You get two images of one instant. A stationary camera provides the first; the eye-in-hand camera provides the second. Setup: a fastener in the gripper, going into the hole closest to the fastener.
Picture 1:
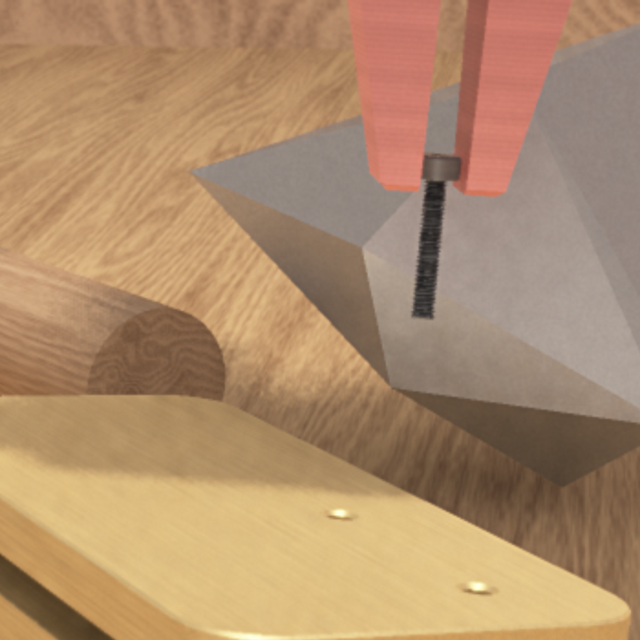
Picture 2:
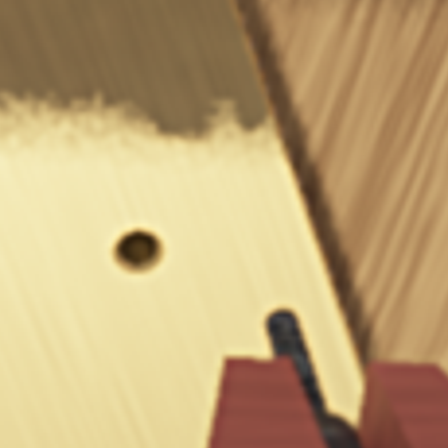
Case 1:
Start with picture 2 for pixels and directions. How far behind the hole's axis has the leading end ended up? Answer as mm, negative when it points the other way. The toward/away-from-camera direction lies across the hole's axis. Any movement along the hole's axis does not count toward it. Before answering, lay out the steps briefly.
Picture 2: leading end at (281, 321), hole at (138, 251)
Picture 1: leading end at (422, 318), hole at (339, 514)
Let g be the gap along the axis, d the offset away from picture 2's camera, and s the offset to the right in picture 2
s ≈ 10.2 mm
In picture 2 it looks 7.7 mm out along the axis: 0.49 g + 0.87 d - 0.05 s = 7.7
In picture 1 it looks 25.4 mm out along the axis: 0.97 g - 0.22 d + 0.1 s = 25.4
Solving: g = 24.2 mm, d = -4.2 mm
=> -4.2
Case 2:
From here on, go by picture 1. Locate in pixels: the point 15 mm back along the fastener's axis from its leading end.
(434, 197)
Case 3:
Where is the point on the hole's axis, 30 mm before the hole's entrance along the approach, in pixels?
(365, 276)
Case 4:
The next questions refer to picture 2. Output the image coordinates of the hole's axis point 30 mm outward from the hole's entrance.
(174, 435)
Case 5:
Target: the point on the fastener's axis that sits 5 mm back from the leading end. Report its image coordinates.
(291, 354)
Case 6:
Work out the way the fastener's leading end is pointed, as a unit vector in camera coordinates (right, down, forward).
[0.02, -0.46, 0.89]
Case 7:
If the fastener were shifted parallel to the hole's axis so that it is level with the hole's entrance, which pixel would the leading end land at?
(238, 184)
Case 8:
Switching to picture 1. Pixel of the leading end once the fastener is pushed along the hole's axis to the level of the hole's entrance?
(401, 505)
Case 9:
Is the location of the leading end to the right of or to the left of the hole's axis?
Right
